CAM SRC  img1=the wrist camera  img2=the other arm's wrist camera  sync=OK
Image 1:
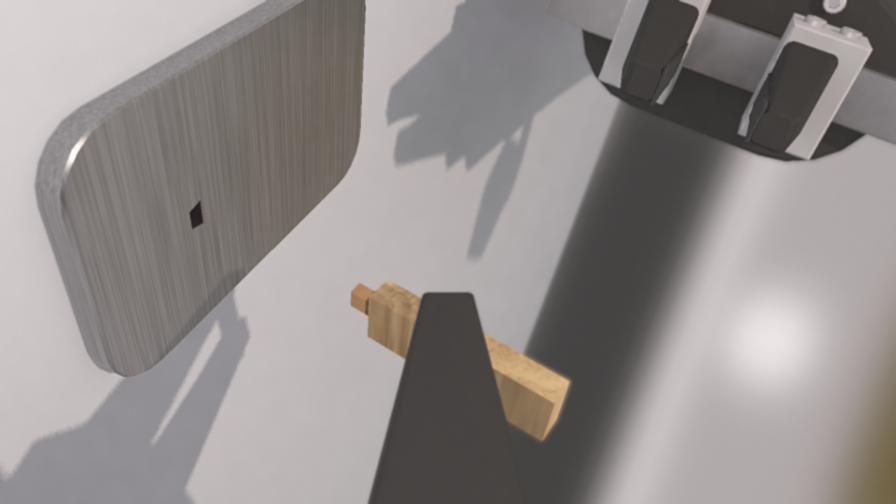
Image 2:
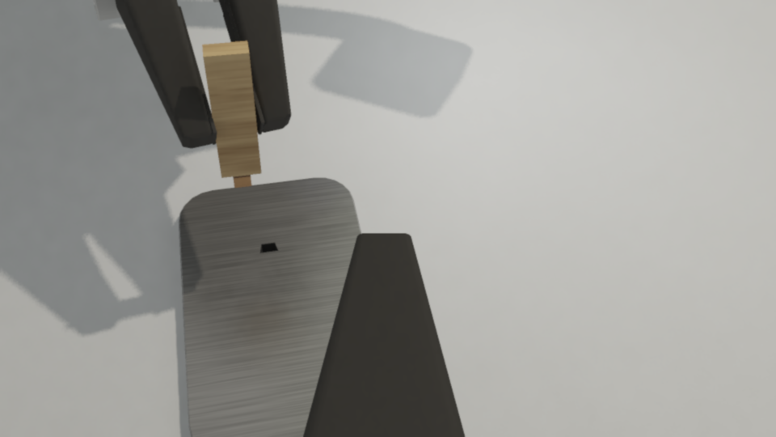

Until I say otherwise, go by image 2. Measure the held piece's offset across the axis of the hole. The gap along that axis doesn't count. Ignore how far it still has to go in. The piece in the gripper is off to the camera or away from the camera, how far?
To the camera, 1.2 mm.
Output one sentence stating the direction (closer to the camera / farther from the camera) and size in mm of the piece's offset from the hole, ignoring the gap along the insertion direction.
The piece is 1.2 mm closer to the camera.
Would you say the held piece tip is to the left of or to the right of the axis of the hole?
Left
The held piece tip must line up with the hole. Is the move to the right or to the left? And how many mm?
Right, 4.2 mm
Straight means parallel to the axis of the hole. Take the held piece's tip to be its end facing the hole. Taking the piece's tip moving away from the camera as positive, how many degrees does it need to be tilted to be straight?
9.4°
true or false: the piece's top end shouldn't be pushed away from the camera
true
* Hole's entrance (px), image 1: (196, 216)
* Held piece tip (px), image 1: (354, 295)
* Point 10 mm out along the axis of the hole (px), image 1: (247, 237)
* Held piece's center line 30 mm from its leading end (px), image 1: (514, 388)
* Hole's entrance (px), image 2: (268, 247)
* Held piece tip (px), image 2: (242, 184)
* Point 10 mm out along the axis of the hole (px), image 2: (265, 225)
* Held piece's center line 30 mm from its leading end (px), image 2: (229, 77)
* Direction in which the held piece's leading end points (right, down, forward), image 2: [-0.04, 0.73, 0.68]
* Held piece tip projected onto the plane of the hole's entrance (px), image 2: (253, 253)
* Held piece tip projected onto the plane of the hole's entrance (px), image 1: (203, 231)
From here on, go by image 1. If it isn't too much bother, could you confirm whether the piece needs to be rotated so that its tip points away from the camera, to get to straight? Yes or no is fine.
No
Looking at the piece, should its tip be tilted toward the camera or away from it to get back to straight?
toward
